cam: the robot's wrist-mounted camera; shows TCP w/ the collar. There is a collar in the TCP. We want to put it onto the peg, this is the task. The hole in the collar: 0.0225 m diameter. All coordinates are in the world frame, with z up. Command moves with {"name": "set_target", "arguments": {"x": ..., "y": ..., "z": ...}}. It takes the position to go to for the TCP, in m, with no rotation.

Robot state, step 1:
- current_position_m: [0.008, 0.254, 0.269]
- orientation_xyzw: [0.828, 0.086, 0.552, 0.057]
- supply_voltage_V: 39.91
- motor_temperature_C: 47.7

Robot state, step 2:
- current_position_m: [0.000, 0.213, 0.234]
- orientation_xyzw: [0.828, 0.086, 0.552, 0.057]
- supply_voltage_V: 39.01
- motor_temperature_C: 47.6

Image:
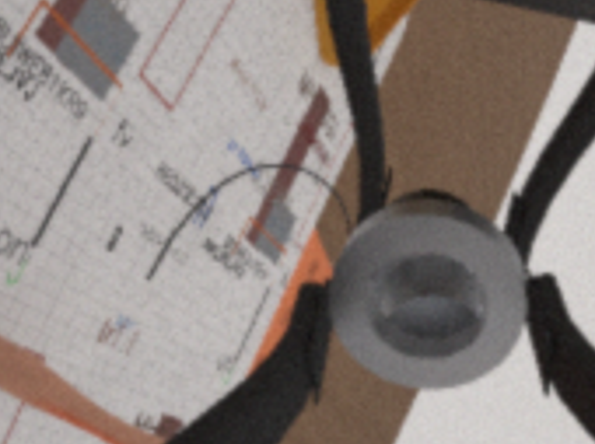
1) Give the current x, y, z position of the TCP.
[0.000, 0.213, 0.234]
